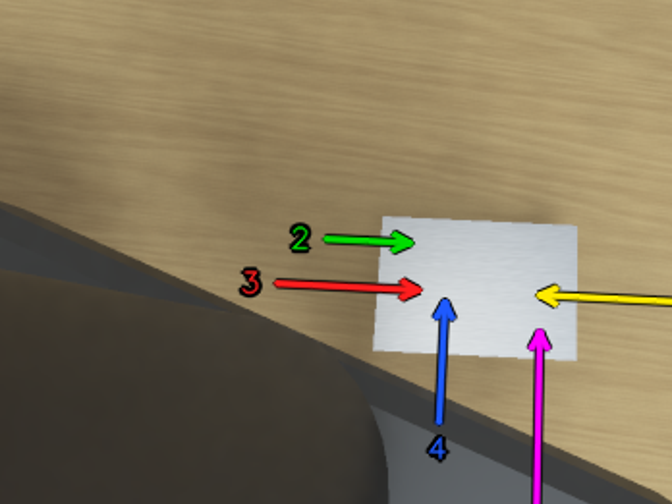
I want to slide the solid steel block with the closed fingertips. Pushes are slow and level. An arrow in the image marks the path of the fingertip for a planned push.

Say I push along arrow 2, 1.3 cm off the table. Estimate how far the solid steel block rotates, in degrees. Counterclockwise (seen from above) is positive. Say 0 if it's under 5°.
-12
